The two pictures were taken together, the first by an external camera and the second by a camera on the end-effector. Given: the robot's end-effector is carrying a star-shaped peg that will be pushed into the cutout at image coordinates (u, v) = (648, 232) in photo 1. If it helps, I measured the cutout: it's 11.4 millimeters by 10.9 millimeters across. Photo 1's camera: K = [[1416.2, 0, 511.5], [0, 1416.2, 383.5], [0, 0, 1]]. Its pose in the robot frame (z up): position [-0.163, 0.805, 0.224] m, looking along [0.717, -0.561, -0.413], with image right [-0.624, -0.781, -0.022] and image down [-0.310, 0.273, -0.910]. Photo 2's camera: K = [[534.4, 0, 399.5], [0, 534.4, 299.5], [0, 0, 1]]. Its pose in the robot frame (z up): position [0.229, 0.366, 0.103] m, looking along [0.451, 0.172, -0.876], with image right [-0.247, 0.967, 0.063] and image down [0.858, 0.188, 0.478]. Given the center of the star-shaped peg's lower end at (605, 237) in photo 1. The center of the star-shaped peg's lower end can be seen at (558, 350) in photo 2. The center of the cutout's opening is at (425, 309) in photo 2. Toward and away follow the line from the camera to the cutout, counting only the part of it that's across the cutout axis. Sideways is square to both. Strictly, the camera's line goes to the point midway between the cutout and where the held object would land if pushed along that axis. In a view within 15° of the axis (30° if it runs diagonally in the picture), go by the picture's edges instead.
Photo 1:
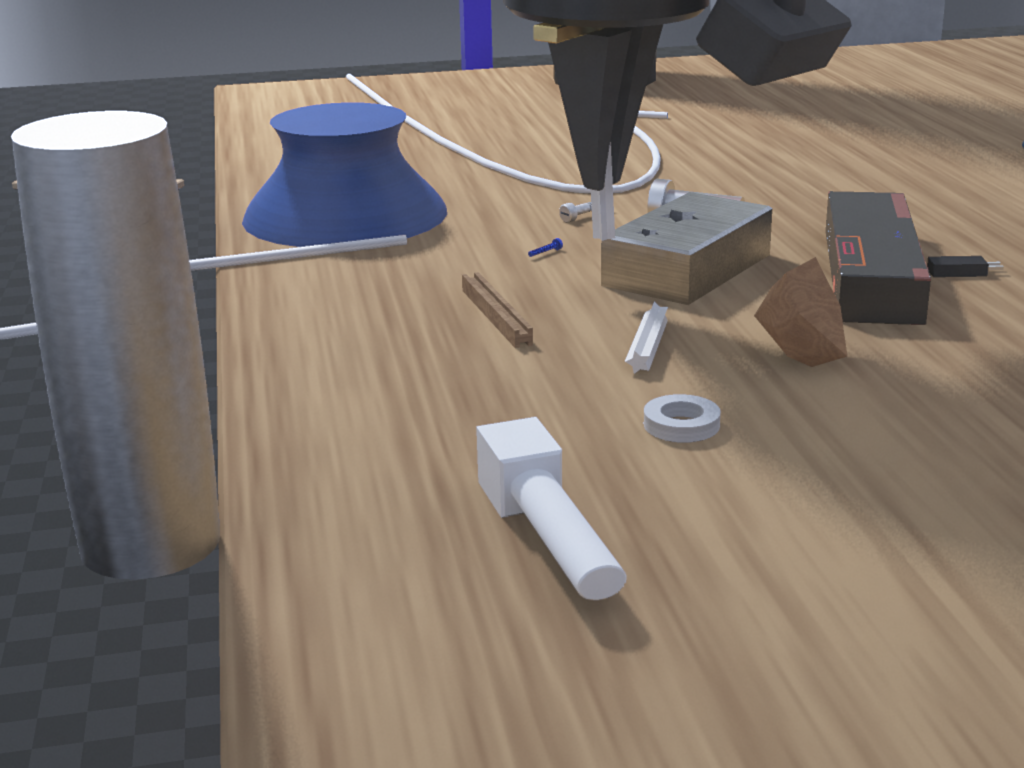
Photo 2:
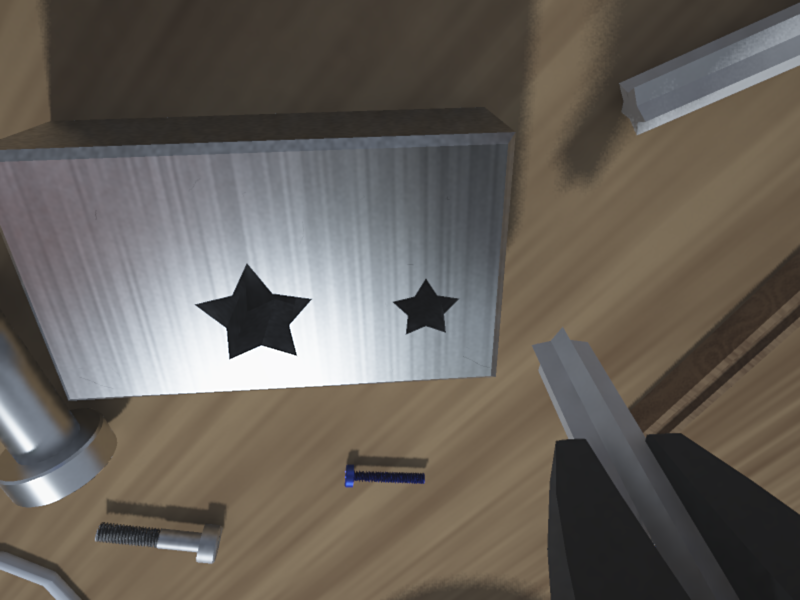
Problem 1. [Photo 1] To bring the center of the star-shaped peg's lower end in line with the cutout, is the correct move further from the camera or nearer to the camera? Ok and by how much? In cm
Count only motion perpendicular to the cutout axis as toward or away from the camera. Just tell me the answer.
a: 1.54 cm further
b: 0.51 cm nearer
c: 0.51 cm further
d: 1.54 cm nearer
a
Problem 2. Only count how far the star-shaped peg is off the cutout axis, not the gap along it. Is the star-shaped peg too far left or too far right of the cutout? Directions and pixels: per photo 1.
left
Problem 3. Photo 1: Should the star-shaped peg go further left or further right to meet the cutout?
right
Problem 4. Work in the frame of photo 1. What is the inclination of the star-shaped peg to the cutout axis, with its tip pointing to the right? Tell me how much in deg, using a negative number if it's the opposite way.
3
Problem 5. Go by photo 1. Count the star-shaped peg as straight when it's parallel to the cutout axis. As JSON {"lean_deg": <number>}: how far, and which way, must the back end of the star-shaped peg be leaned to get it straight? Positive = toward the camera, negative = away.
{"lean_deg": 2}
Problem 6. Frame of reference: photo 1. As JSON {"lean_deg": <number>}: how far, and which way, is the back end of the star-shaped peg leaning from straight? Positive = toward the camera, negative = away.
{"lean_deg": -2}
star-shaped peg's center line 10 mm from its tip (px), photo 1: (604, 215)
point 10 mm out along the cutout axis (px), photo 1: (648, 210)
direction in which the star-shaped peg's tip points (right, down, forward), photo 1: [0.08, 0.92, 0.38]
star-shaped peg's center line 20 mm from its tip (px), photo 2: (602, 436)
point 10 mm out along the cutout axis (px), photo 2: (432, 341)
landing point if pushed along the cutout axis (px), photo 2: (553, 342)
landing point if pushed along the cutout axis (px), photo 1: (605, 243)
